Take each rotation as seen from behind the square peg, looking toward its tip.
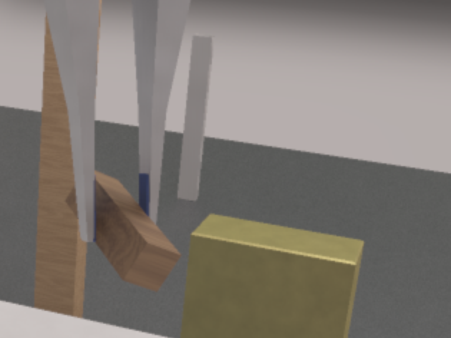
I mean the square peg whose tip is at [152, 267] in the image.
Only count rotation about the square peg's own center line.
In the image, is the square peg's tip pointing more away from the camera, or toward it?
toward
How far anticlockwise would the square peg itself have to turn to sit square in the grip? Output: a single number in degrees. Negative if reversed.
-25
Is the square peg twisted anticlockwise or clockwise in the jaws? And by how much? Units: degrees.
25° anticlockwise
